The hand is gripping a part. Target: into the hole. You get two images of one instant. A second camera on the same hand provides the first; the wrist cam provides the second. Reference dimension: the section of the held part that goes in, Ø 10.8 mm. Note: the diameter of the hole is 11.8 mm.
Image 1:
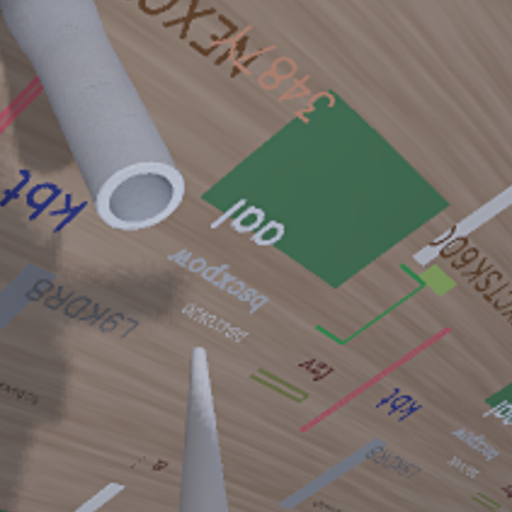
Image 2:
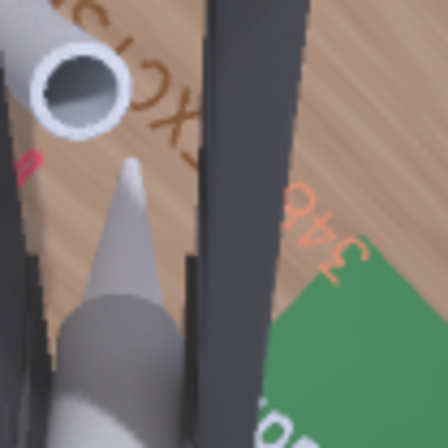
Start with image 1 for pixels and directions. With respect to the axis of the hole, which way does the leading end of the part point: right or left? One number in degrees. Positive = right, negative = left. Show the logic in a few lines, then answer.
Leading end at [198, 350]
20 mm back along its center line: [201, 465]
If it were straight, that would be at [240, 449]
The difference has a component of 42.0 px left
At about 6.55 px/mm, that's 42.0 / 6.55 = 6.4 mm
Its tail end leans asin(6.4 / 20) = 19° that way, so its leading end points right
Final answer: 19
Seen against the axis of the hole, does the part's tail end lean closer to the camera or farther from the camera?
Farther
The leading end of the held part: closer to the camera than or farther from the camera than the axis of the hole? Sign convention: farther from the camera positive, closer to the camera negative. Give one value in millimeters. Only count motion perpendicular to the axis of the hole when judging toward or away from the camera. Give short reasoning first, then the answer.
Image 1: leading end at [198, 350], hole at [141, 198]
Image 2: leading end at [131, 164], hole at [81, 91]
Let g be the gap along the axis, d the offset away from image 1's camera, and s the offset to the right in image 1
s ≈ -1.8 mm
In image 1 it looks 26.2 mm out along the axis: 0.71 g + 0.71 d = 26.2
In image 2 it looks 11.7 mm out along the axis: 0.29 g + 0.85 d + 0.43 s = 11.7
Solving: g = 33.7 mm, d = 3.2 mm
Final answer: 3.2
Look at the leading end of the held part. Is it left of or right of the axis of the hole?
Left
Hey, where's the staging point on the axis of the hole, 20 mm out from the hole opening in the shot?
[176, 274]
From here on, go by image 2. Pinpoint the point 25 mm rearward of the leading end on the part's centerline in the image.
[125, 254]
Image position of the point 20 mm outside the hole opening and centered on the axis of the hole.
[111, 118]
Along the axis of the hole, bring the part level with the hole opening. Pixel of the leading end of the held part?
[76, 112]
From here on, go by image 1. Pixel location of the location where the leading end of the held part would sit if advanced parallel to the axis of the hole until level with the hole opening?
[136, 212]
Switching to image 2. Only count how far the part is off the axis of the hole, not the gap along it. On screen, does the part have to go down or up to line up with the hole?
Up
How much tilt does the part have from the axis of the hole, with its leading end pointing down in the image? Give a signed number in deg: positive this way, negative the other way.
-12
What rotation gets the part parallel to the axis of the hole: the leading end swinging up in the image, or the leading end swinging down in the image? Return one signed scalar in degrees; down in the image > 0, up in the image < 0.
12
